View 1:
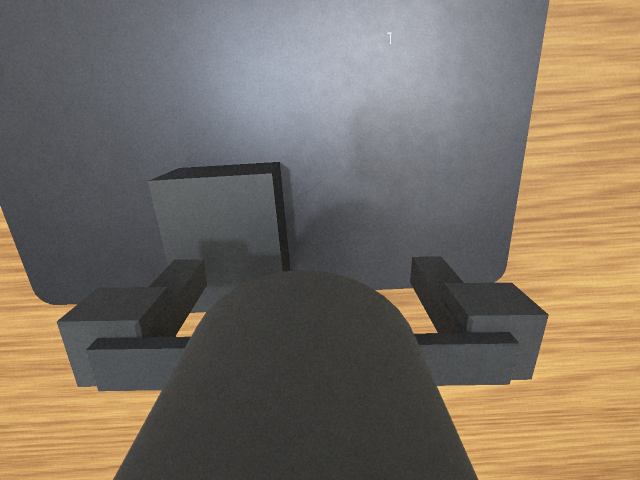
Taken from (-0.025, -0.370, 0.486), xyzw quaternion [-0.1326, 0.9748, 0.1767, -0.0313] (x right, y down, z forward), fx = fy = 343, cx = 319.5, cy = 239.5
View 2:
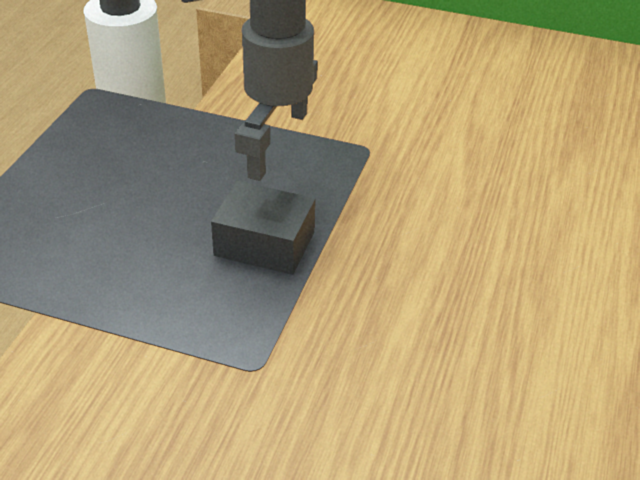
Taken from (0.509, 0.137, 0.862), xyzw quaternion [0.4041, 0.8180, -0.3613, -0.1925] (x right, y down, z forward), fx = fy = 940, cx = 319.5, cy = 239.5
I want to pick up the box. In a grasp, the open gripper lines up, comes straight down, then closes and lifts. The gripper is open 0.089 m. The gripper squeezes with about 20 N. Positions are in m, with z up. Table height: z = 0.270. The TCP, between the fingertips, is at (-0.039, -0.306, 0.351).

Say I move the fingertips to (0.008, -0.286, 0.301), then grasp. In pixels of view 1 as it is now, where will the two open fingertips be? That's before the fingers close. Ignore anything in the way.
(143, 243) and (298, 242)

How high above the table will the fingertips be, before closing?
0.031 m

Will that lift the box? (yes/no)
yes
